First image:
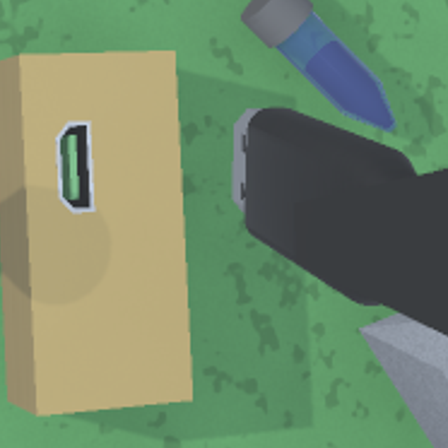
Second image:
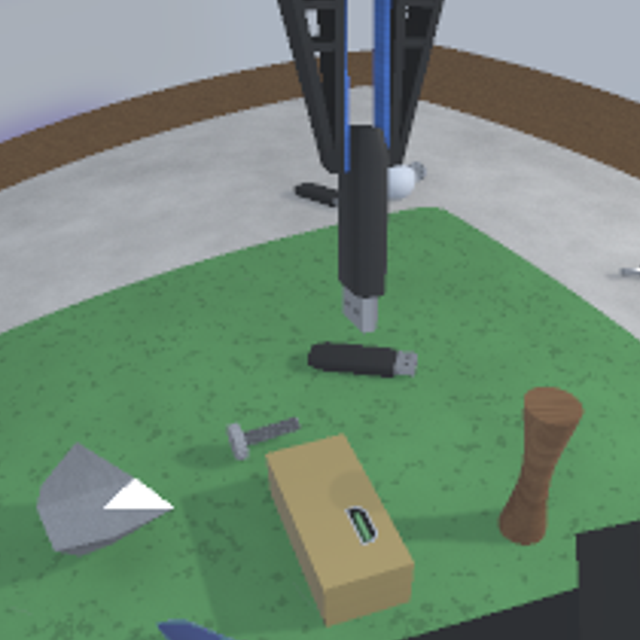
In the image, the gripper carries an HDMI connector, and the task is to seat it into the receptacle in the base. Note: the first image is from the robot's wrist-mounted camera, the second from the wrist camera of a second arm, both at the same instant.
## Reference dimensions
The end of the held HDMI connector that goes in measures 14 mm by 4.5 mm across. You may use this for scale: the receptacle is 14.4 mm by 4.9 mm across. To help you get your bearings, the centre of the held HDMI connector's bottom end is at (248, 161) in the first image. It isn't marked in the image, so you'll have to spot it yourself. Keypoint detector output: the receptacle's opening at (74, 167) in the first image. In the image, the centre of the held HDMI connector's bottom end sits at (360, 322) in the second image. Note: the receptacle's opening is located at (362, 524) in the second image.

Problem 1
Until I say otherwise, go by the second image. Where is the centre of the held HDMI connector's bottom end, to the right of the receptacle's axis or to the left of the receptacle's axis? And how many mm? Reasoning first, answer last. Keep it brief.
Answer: Leading end at (360, 322), receptacle at (362, 524)
Gap along the axis ≈ 74.1 mm
Pushed straight in, it lands at (360, 524)
Its miss has a component of 2.6 px to the left
Scale that way ≈ 3.18 px/mm
Offset = 2.6 / 3.18 = 0.8 mm
=> 0.8 mm left

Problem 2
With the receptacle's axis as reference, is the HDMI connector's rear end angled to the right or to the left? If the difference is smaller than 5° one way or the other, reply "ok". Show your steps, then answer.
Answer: Leading end at (360, 322)
30 mm back along its center line: (362, 201)
If it were straight, that would be at (360, 209)
The difference has a component of 2.0 px to the right
At about 4.62 px/mm, that's 2.0 / 4.62 = 0.4 mm
Its rear end leans asin(0.4 / 30) = 1° that way, so its leading end points to the left
=> ok

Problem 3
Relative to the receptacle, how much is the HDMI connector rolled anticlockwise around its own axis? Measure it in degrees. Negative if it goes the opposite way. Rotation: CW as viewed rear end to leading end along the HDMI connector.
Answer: -1

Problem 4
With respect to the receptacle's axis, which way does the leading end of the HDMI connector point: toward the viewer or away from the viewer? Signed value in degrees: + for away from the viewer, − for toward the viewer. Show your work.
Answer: Leading end at (360, 322)
30 mm back along its center line: (362, 201)
If it were straight, that would be at (360, 209)
The difference has a component of 9.8 px away from the viewer
At about 1.67 px/mm, that's 9.8 / 1.67 = 5.9 mm
Its rear end leans asin(5.9 / 30) = 11° that way, so its leading end points toward the viewer
=> -11
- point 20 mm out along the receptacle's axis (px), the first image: (111, 165)
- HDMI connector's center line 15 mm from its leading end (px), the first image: (289, 181)
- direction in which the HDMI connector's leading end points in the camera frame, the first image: [-0.23, -0.14, 0.96]
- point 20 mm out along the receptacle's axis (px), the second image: (363, 479)
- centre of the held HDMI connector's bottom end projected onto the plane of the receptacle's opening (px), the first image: (79, 167)
